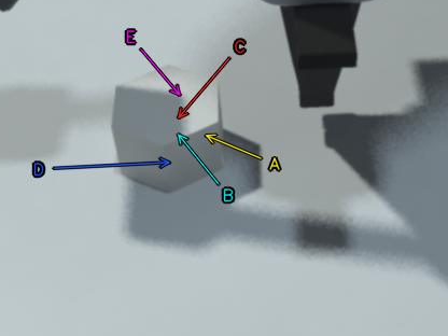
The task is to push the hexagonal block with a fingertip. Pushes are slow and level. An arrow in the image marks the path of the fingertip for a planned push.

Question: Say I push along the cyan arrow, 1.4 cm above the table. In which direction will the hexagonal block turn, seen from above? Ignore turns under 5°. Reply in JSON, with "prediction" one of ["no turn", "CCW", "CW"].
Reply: {"prediction": "no turn"}
